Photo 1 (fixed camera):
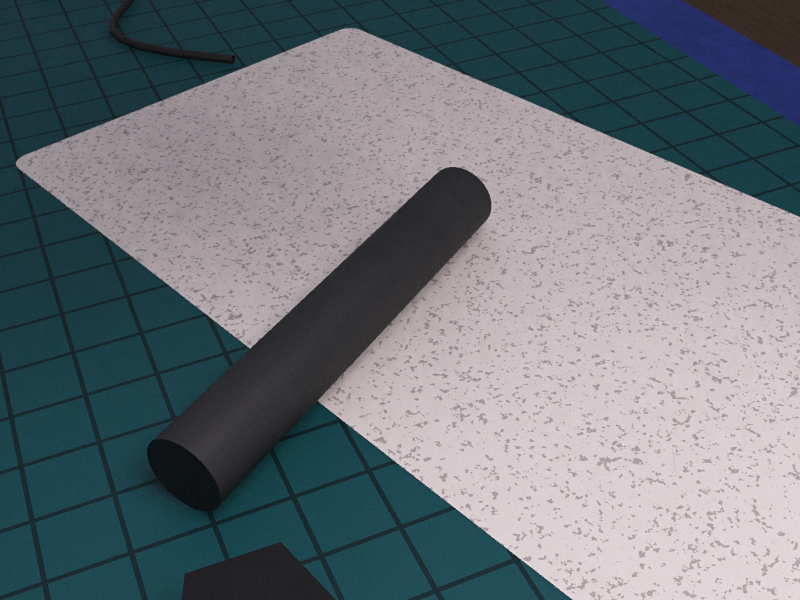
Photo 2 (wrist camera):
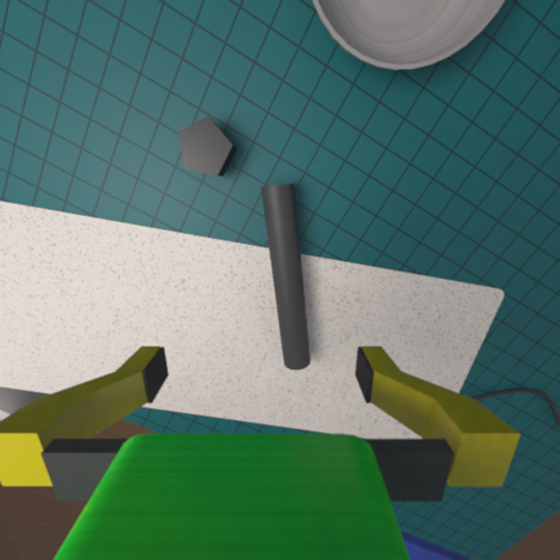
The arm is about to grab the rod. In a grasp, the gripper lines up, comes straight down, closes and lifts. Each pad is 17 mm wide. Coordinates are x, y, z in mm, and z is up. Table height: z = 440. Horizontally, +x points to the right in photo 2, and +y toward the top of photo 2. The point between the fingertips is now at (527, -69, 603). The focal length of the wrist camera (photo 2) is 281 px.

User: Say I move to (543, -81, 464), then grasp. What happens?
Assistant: It slips out of the fingers as they lift.

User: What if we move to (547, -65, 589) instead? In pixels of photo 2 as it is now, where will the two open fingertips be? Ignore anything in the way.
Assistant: (214, 339) and (387, 339)

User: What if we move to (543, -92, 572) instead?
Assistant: (217, 363) and (367, 363)
